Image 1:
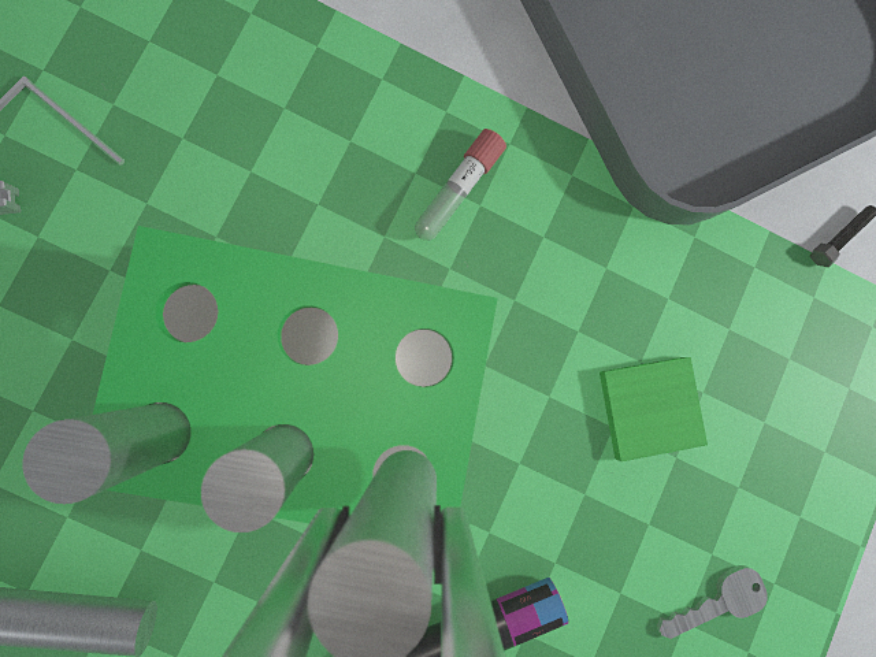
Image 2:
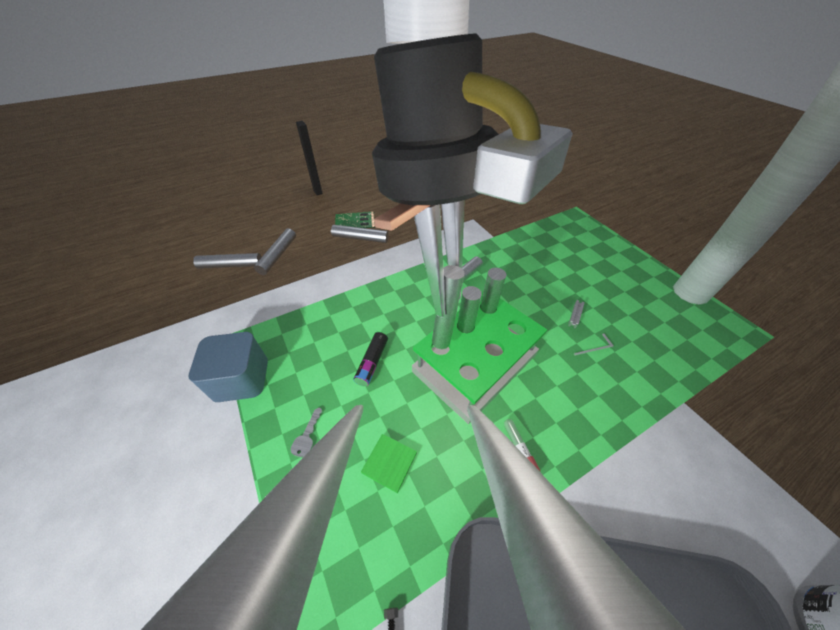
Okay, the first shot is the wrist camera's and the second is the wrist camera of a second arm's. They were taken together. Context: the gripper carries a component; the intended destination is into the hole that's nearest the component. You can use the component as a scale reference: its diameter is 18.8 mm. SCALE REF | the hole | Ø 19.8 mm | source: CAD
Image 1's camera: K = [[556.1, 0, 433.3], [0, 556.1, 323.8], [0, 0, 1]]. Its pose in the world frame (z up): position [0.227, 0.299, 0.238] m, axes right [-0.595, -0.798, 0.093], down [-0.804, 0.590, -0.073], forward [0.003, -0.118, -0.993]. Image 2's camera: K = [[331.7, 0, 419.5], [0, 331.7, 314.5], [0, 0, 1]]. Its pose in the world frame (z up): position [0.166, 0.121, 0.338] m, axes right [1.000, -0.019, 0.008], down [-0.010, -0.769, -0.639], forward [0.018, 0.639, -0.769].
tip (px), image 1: (406, 480)
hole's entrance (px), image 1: (402, 475)
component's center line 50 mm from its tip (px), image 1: (392, 527)
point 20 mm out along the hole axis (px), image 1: (405, 489)
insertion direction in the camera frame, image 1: [-0.09, 0.07, 0.99]
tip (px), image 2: (440, 342)
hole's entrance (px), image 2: (440, 346)
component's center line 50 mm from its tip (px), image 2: (447, 306)
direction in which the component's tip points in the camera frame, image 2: [-0.07, 0.70, 0.71]
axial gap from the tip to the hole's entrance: 9.9 mm
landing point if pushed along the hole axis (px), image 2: (440, 347)
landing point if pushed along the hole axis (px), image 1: (405, 474)
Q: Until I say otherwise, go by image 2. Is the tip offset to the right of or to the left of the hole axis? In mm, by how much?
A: left, 0.1 mm
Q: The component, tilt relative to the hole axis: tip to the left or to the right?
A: left
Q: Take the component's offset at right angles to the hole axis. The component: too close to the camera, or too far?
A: Too close
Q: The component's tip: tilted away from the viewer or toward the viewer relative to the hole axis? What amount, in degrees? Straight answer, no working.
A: toward, 5.5°
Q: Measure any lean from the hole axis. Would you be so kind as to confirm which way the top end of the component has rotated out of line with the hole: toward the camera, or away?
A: Away
